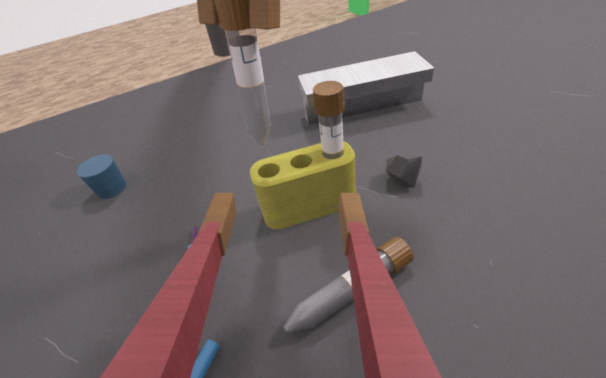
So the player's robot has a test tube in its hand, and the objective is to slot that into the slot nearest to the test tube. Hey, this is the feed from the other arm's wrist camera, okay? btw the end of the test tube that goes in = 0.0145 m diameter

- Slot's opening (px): (268, 170)
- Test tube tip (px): (262, 143)
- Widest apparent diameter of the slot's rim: 23 px
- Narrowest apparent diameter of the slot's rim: 14 px
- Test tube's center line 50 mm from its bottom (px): (247, 68)
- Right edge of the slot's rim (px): (279, 167)
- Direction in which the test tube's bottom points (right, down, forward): [0.06, 0.70, 0.72]
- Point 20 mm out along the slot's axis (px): (262, 146)
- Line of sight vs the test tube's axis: 53 degrees
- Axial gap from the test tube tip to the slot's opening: 20.7 mm
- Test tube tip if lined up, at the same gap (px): (262, 145)
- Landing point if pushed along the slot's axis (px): (268, 168)
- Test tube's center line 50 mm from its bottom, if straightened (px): (242, 67)
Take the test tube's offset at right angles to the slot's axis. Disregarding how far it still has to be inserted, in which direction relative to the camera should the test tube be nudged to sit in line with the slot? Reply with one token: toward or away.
toward
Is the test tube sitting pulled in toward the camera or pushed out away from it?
Pushed out away from the camera, 1.9 mm.
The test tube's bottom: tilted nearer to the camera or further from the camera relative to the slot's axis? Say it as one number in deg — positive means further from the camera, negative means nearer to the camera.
2
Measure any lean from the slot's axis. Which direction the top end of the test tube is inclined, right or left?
It is inclined to the right.
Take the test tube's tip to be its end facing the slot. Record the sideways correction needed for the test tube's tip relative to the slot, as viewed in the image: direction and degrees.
Right, 3°
